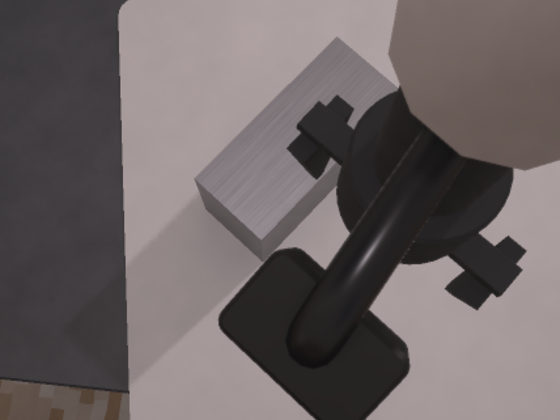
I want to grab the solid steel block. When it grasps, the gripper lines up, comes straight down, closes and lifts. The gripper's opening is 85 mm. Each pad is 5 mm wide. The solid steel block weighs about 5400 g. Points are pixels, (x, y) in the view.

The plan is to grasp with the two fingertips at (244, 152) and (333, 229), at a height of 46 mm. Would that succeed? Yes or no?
No
